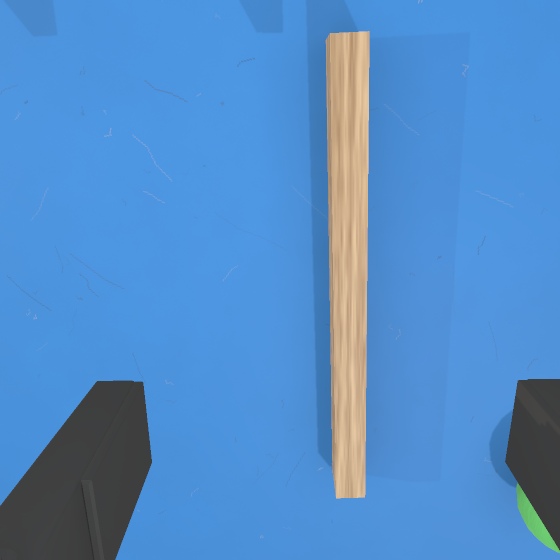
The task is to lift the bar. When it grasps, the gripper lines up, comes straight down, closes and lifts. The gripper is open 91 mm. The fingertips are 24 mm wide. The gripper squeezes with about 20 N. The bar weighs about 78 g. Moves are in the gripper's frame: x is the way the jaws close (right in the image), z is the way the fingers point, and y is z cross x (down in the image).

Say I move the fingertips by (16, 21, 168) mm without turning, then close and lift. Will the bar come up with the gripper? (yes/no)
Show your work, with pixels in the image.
Open fingertips: (253, 283) and (411, 282)
Their height above the table: 9 mm
Way in: clear.
The fingers overlap it by 17 mm from their tips.
Width at the pads: 17 mm
Once gripped, the pads press on it head-on.
Weight: about 78 g
Center of mass: (347, 292), 4 mm horizontally from the middle of where it's gripped
The pads can hold that.
Answer: yes
